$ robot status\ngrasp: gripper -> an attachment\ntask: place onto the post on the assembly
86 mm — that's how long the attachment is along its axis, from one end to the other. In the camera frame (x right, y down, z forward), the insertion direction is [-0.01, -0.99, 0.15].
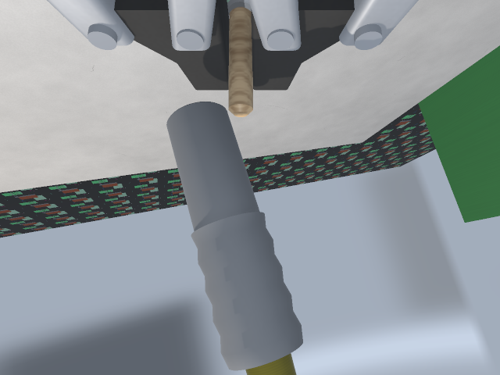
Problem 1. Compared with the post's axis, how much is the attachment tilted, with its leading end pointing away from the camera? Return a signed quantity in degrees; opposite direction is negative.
9

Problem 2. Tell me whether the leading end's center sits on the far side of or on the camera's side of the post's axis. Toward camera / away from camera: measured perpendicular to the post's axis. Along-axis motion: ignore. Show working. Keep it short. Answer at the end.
Leading end at (197, 119), post at (240, 114)
Gap along the axis ≈ 3.1 mm
Pushed straight on, it lands at (197, 105)
Its miss has a component of 7.5 px towards the camera
Scale that way ≈ 1.93 px/mm
Offset = 7.5 / 1.93 = 3.9 mm
=> Camera's side

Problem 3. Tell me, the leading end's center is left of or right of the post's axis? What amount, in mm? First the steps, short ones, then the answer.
Leading end at (197, 119), post at (240, 114)
Gap along the axis ≈ 3.1 mm
Pushed straight on, it lands at (197, 105)
Its miss has a component of 43.0 px left
Scale that way ≈ 4.72 px/mm
Offset = 43.0 / 4.72 = 9.1 mm
=> 9.1 mm left

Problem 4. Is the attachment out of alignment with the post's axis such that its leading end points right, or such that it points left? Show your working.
Leading end at (197, 119)
30 mm back along its center line: (239, 263)
If it were straight, that would be at (193, 270)
The difference has a component of 45.9 px right
At about 5.49 px/mm, that's 45.9 / 5.49 = 8.4 mm
Its back end leans asin(8.4 / 30) = 16° that way, so its leading end points left
=> Left
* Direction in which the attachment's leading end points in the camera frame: [-0.30, -0.92, 0.26]
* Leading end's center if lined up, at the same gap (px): (240, 127)
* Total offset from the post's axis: 9.9 mm
